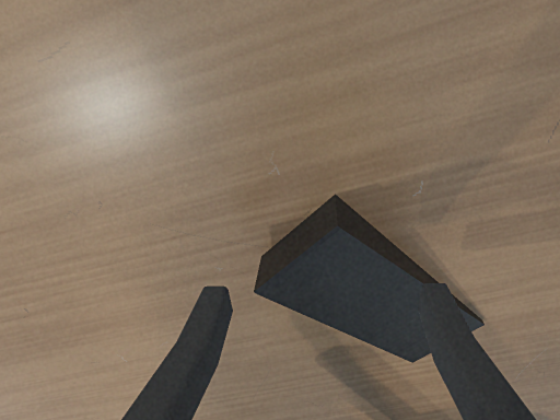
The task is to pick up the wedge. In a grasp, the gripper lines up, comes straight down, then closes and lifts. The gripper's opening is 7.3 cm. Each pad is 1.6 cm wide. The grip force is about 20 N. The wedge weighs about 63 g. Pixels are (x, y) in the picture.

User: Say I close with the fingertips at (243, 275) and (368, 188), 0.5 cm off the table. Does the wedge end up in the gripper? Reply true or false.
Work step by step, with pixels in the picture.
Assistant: Way in: clear.
The fingers overlap it by 1.7 cm from their tips.
Width at the pads: 4.8 cm
Once gripped, the pads press on it head-on.
Weight: about 63 g
Center of mass: (362, 287), 4.0 cm horizontally from the middle of where it's gripped
The pads can hold that.
Answer: true
